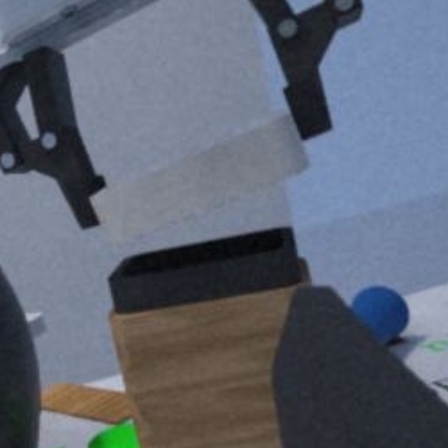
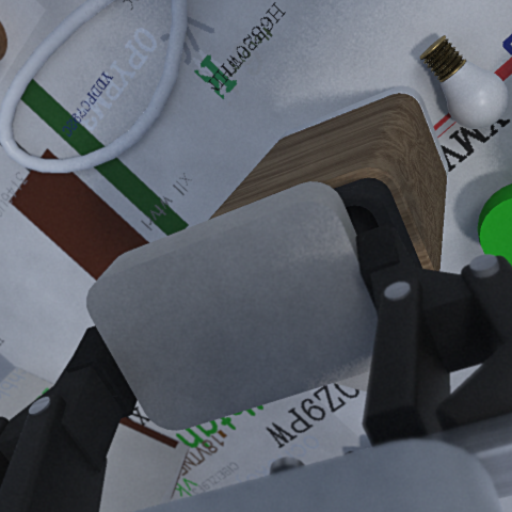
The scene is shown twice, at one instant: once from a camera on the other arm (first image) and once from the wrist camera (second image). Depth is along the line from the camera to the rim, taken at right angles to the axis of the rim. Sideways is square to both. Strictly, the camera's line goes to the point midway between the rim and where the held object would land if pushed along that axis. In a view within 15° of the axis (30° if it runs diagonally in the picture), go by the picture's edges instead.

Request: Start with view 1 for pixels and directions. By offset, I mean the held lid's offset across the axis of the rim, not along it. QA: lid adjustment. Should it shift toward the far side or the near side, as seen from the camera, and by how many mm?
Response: Far side, 10 mm

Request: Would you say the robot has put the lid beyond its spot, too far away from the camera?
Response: No

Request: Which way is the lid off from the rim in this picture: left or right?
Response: right

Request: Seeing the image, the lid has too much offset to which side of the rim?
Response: The right

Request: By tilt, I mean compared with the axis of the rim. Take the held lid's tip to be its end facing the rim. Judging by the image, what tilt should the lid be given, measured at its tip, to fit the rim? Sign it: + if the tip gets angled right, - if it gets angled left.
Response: -11°

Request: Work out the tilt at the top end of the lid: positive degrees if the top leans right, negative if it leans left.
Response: -11°

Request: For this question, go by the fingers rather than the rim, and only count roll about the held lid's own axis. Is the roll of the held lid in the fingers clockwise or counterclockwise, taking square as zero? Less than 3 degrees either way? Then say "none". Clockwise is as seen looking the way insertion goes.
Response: none

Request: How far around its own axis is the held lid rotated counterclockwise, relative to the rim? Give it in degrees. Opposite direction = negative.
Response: -1
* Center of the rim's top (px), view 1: x=201, y=252
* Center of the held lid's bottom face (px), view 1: x=209, y=199
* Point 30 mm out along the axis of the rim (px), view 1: x=182, y=159
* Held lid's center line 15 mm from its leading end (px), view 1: x=190, y=153
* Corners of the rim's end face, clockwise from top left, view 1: x=126, y=256, x=291, y=224, x=297, y=247, x=104, y=282
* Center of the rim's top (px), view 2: x=303, y=285
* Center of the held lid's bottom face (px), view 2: x=246, y=294
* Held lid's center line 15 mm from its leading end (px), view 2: x=236, y=324
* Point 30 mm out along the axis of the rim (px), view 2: x=272, y=351
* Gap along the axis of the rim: 17 mm
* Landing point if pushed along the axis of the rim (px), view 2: x=266, y=261
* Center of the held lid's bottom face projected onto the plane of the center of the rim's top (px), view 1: x=220, y=254
